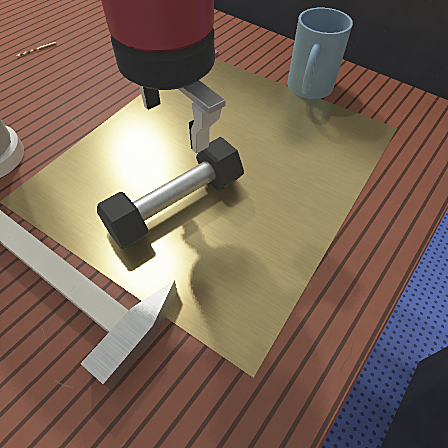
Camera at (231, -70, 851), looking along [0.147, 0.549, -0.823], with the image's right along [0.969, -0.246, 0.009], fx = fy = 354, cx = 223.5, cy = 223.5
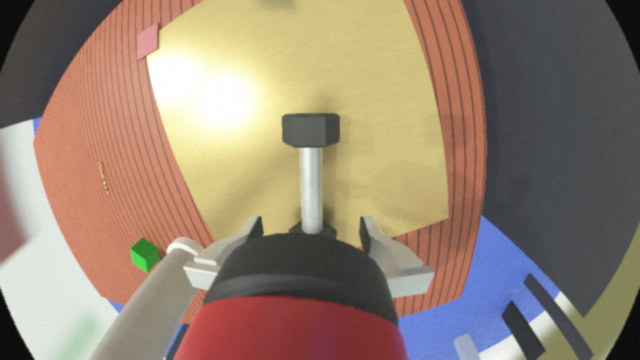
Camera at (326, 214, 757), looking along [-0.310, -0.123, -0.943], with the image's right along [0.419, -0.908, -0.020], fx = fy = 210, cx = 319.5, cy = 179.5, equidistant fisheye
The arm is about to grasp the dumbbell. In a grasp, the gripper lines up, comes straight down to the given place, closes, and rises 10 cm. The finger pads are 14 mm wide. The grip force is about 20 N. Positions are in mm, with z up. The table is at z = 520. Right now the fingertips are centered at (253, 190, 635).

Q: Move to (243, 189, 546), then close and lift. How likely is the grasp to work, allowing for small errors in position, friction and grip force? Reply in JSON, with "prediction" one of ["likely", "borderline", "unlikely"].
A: {"prediction": "borderline"}

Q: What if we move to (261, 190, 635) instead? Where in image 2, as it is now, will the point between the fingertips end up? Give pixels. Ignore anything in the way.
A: (315, 216)

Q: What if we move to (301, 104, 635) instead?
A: (443, 214)
